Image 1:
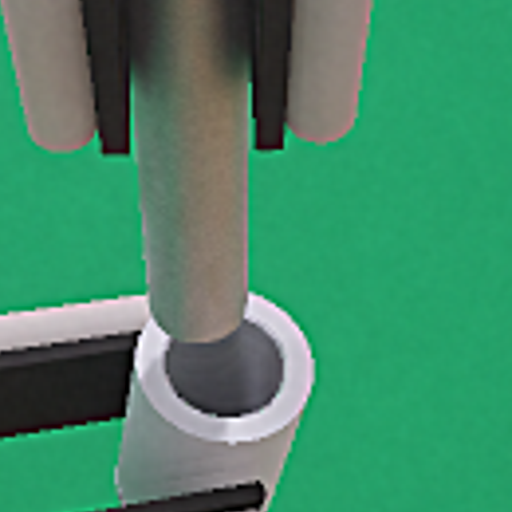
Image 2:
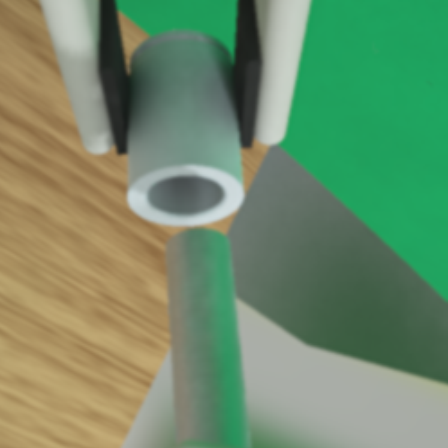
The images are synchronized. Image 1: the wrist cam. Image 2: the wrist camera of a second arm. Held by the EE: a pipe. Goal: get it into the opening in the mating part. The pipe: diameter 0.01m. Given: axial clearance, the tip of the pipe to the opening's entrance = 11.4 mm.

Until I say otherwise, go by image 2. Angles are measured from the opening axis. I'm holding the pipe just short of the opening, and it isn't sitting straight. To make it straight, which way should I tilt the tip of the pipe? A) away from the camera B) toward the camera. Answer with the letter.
B

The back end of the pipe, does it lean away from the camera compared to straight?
No

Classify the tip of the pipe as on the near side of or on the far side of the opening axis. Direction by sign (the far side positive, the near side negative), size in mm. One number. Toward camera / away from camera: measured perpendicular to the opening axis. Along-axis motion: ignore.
-4

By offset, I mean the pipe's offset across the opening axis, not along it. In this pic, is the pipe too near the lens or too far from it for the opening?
Too near

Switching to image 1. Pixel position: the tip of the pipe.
[197, 300]

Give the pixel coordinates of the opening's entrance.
[225, 363]

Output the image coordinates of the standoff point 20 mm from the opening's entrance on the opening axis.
[252, 259]

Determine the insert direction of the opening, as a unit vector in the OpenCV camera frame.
[-0.12, 0.43, 0.90]

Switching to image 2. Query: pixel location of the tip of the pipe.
[197, 247]

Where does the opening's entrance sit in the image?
[185, 197]

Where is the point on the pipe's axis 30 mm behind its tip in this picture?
[212, 428]

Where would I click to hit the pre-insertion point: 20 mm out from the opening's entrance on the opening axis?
[189, 308]

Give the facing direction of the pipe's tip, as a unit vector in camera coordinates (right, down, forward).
[-0.07, -0.88, 0.46]

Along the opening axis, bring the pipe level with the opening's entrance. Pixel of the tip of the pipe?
[194, 184]

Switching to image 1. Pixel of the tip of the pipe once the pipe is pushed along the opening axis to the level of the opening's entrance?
[185, 358]
